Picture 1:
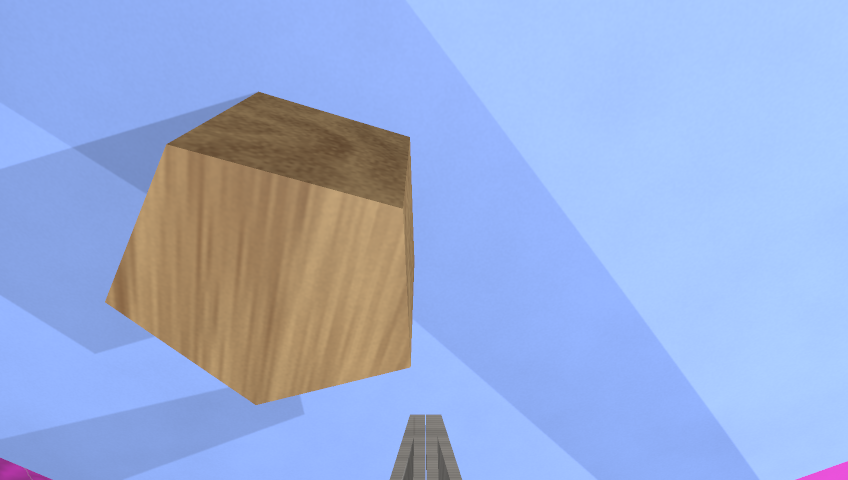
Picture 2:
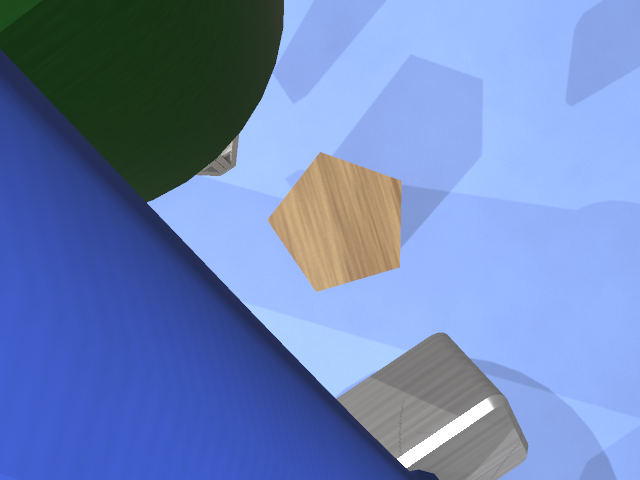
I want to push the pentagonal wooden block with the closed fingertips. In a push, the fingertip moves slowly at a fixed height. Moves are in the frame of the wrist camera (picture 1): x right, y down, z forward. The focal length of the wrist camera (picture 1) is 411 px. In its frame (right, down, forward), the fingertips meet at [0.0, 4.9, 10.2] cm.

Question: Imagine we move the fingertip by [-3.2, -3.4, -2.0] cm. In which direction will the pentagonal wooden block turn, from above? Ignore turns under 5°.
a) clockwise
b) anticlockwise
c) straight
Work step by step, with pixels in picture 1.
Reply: The push goes from [425, 436] to [267, 314].
In picture 1, it goes mostly left.
The center of mass is at [299, 244]. Projected to the push's height, it's at [287, 267].
The push's line passes below the center of mass.
Pushing left, below the center of mass, turns it clockwise.
Answer: a
